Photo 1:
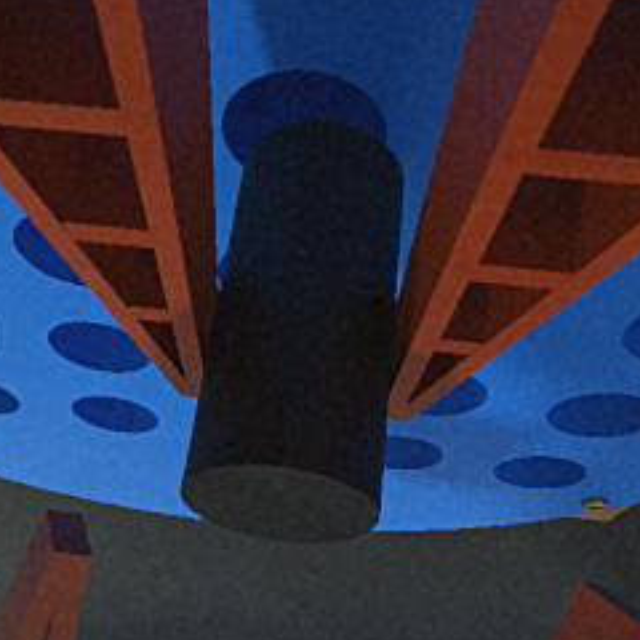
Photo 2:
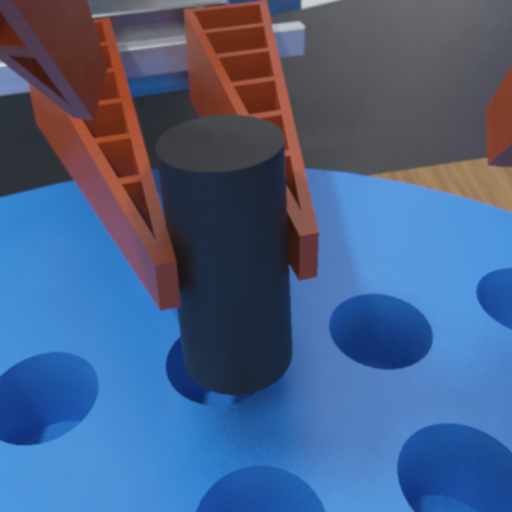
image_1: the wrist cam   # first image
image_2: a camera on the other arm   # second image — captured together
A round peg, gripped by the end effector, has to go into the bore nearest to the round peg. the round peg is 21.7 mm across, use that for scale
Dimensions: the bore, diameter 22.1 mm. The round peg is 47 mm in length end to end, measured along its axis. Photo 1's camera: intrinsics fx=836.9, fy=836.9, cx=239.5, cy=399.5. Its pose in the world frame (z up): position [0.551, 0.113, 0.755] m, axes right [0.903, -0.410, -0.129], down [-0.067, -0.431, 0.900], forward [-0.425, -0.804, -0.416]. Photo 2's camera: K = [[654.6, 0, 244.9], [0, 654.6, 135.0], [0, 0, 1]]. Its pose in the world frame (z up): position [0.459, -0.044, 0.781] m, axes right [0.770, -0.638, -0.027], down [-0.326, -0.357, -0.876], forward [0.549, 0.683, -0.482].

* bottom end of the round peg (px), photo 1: [322, 183]
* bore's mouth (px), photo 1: [303, 134]
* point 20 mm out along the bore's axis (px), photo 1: [287, 258]
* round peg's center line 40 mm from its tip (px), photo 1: [286, 449]
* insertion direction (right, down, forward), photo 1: [0.13, -0.90, 0.42]
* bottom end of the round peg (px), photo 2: [238, 352]
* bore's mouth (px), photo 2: [219, 360]
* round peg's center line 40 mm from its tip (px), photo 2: [223, 177]
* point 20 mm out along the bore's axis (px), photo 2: [214, 286]
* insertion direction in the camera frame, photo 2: [0.03, 0.88, 0.48]
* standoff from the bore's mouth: 5 mm
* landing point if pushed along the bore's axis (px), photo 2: [239, 369]
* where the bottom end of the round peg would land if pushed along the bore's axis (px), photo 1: [325, 154]
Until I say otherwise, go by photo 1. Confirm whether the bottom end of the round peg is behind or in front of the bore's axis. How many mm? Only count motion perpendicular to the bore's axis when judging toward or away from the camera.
behind, 3 mm
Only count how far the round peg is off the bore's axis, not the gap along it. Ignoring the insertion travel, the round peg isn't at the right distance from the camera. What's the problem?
It's too far from the camera.
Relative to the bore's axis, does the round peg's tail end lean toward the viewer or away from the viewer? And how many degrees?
toward, 3.6°
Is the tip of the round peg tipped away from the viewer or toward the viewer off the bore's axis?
away
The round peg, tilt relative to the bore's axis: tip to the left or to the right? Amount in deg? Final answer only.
right, 1.0°
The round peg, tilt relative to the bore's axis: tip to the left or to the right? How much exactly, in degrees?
right, 1.0°
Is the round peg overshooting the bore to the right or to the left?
right
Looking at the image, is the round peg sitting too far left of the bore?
No
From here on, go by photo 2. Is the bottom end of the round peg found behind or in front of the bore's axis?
in front
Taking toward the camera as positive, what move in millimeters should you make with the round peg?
-3 mm
